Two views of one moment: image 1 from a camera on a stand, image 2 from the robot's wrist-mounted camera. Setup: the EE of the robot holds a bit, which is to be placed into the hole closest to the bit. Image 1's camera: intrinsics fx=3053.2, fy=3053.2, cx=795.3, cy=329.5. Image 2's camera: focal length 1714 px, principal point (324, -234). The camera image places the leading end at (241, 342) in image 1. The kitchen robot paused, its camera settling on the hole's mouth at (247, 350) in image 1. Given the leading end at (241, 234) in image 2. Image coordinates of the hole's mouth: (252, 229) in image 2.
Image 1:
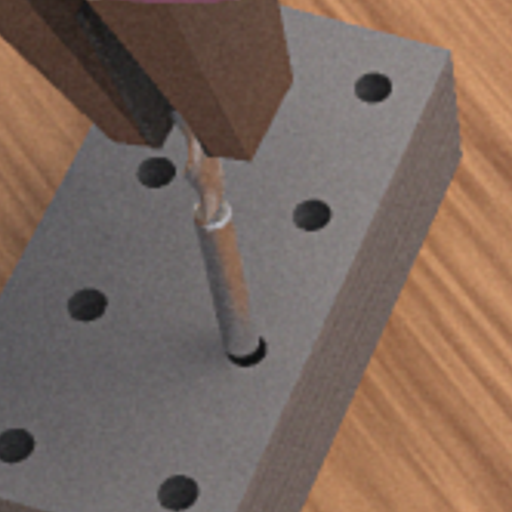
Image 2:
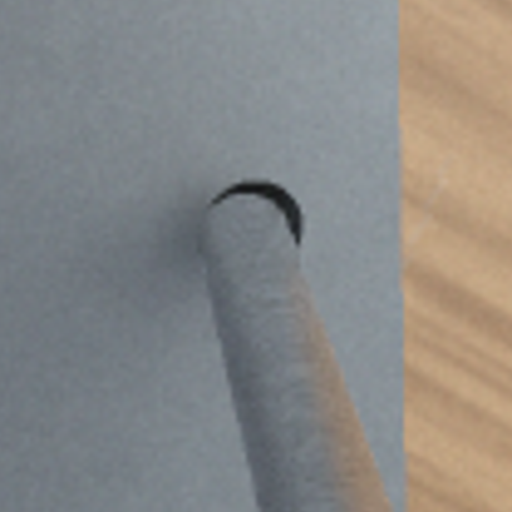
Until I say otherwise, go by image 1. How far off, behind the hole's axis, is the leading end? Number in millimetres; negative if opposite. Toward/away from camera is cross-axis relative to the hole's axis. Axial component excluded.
0.6
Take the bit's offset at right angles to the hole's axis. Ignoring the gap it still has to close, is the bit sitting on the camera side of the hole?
No
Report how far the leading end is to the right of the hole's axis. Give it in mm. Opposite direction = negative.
-0.5
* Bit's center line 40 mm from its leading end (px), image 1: (205, 182)
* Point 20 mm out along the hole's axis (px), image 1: (229, 273)
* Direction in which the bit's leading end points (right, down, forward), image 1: [-0.03, 0.54, 0.84]
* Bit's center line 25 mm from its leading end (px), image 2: (313, 474)
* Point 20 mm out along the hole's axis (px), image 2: (308, 404)
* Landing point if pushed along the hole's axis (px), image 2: (239, 226)
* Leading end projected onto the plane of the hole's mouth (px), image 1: (242, 347)
